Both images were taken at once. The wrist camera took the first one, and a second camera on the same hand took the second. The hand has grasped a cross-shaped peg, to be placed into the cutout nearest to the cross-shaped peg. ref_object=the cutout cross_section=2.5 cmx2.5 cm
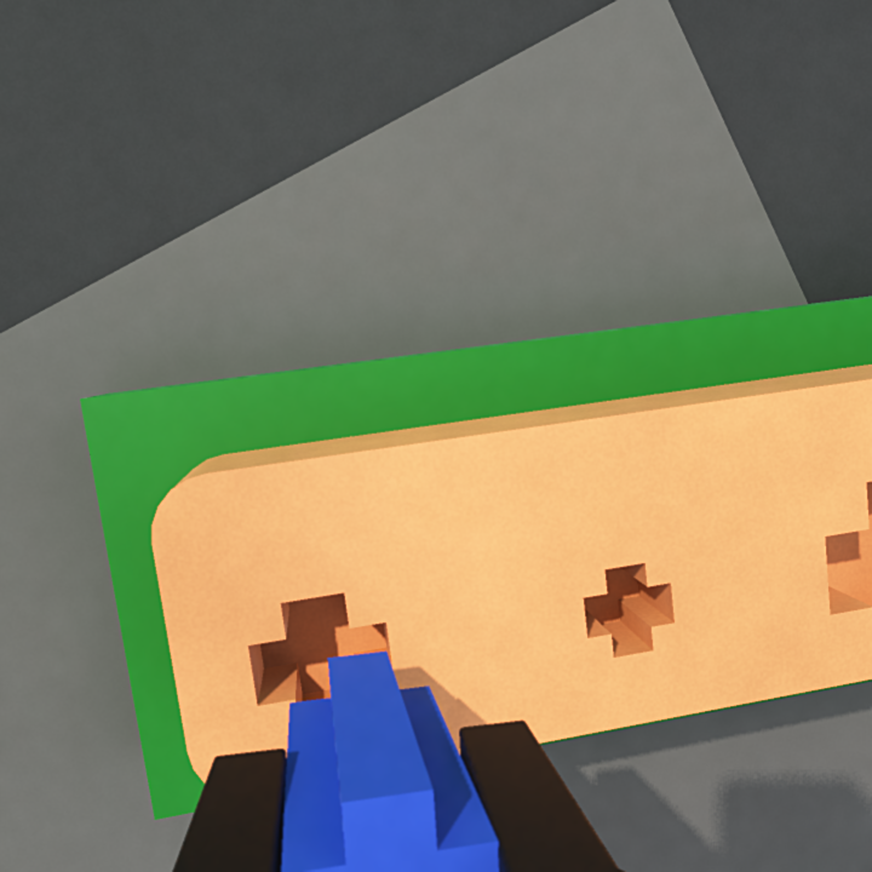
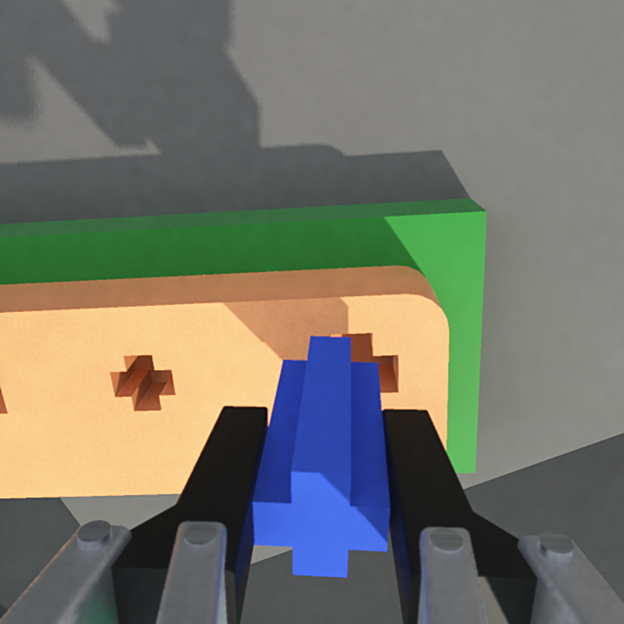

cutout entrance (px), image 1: (322, 663)
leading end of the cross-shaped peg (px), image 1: (362, 722)
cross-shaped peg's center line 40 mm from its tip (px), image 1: (386, 853)
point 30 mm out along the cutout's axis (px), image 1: (323, 742)
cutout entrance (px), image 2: (352, 375)
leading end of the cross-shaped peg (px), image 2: (330, 378)
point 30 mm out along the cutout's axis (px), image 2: (356, 436)
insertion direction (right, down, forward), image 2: [0.04, -0.36, 0.93]
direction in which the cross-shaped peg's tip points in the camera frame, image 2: [0.06, -0.41, 0.91]
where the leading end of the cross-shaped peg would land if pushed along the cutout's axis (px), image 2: (330, 355)
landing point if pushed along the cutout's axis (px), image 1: (358, 690)
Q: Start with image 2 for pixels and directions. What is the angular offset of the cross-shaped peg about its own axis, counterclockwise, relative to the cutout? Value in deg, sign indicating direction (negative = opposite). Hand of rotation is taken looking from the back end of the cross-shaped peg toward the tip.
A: -4
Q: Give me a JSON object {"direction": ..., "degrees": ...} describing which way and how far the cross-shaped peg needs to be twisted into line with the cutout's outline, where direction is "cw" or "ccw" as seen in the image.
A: {"direction": "ccw", "degrees": 4}
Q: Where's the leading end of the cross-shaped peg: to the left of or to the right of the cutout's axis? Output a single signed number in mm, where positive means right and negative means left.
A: -6
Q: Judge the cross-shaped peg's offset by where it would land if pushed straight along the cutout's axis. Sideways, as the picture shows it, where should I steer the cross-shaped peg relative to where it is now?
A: Further right
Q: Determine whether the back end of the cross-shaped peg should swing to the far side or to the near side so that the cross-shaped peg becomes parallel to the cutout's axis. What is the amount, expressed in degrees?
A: near side, 3 deg
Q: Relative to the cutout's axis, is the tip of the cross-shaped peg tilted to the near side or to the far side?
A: near side
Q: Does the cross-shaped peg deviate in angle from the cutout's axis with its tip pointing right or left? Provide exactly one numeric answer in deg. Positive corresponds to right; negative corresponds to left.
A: 1
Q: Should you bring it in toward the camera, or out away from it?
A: Out away from it
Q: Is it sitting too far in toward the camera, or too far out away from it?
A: Too far in toward the camera
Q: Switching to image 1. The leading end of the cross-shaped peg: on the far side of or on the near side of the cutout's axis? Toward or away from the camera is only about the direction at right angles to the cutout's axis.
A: far side
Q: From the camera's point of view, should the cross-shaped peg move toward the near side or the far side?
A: Toward the near side.
